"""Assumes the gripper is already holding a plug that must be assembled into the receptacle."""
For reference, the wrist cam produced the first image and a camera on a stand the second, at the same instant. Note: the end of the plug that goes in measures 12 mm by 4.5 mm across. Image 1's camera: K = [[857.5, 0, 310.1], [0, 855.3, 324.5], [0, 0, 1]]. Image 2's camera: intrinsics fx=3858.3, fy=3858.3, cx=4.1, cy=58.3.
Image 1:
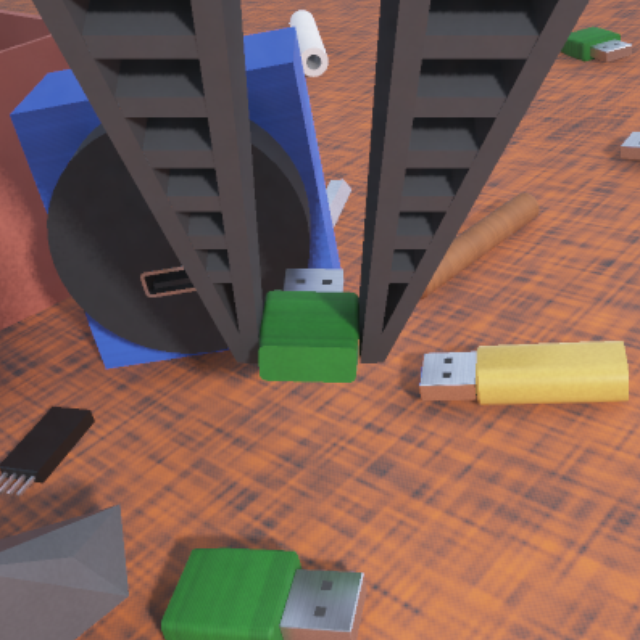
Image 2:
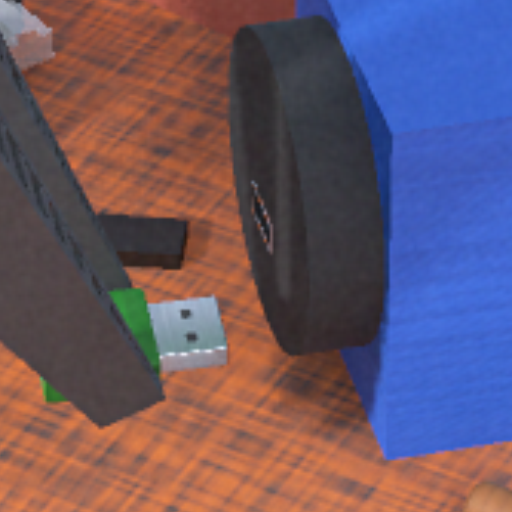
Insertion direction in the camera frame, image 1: [0.00, -0.53, 0.85]
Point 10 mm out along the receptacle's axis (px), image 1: (166, 303)
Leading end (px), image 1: (314, 277)
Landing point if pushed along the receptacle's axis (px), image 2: (310, 316)
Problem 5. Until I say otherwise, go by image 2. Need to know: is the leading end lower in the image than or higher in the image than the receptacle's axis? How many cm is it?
1.8 cm lower
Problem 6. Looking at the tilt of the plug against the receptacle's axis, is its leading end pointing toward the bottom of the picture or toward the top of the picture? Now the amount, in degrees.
2° down
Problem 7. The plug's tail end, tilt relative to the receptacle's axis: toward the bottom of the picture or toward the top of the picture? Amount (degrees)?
2° up
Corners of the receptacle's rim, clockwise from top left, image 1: (143, 276), (196, 267), (202, 286), (149, 294)
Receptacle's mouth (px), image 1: (173, 281)
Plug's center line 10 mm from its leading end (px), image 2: (163, 337)
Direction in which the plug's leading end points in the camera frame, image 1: [0.05, -0.54, 0.84]
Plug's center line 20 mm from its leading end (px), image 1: (310, 329)
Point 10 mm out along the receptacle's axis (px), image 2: (206, 226)
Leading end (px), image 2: (222, 330)
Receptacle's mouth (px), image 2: (262, 217)
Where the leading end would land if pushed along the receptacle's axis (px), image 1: (314, 244)
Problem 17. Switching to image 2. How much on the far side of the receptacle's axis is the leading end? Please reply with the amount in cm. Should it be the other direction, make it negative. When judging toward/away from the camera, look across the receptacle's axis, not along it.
-2.8
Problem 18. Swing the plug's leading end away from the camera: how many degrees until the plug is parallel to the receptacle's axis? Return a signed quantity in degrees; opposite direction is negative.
2
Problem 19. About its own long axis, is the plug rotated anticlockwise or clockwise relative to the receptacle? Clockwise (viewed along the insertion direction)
Clockwise
